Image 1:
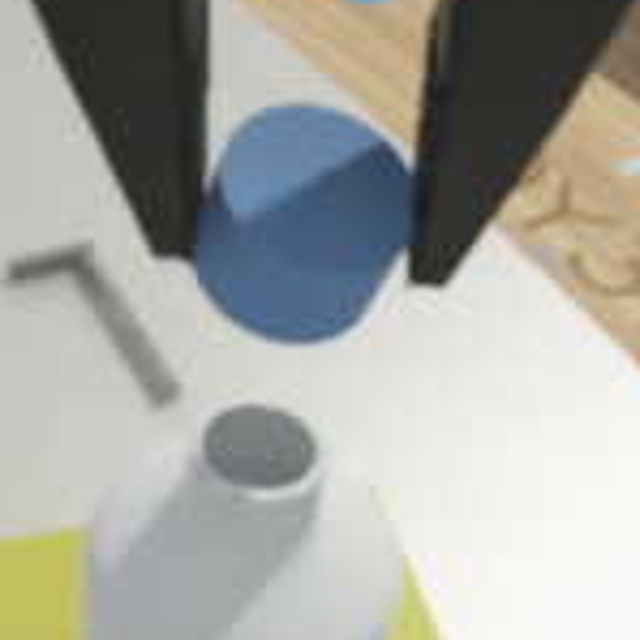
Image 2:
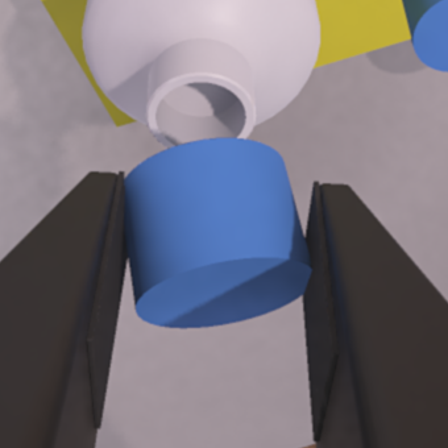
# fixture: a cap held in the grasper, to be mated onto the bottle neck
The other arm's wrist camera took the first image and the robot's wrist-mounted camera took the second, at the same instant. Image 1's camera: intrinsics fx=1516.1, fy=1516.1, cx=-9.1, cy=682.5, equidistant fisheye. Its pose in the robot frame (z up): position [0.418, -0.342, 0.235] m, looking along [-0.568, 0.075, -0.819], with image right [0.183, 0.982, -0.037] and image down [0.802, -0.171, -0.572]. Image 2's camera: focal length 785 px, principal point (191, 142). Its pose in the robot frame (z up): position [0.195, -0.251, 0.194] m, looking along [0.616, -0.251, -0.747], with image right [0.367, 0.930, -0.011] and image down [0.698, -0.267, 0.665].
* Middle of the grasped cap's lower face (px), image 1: (283, 263)
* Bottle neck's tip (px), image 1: (258, 445)
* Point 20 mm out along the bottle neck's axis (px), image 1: (273, 339)
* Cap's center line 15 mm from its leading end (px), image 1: (314, 199)
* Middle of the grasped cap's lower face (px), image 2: (202, 182)
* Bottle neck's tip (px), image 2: (200, 118)
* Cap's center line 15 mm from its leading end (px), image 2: (221, 274)
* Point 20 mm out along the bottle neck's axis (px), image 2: (200, 196)
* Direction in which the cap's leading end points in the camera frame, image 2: [-0.17, -0.84, 0.51]
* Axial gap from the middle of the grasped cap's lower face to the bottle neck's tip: 25.7 mm
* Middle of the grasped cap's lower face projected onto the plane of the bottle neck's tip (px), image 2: (202, 78)
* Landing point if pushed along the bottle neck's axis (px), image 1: (265, 401)

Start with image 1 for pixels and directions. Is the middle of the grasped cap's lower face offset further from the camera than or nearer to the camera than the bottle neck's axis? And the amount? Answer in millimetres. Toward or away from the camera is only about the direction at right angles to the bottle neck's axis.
Further, 9.0 mm

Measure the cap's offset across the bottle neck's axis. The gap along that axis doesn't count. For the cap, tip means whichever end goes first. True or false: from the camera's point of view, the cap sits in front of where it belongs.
False

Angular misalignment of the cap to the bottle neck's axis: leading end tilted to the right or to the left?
Left

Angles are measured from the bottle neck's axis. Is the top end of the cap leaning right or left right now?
Right

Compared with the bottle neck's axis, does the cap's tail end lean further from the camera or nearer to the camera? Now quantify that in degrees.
Nearer, 17 deg

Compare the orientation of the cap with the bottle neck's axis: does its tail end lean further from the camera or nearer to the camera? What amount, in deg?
Nearer, 17 deg

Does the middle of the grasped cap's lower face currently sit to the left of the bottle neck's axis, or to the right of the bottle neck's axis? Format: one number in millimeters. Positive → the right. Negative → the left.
0.0

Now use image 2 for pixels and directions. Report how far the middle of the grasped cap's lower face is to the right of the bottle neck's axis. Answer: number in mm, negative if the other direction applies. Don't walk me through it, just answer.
0.3

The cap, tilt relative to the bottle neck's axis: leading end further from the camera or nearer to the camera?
Nearer

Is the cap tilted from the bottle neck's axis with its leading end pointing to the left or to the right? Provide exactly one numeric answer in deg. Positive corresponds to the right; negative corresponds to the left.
-10

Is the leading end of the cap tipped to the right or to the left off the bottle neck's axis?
Left
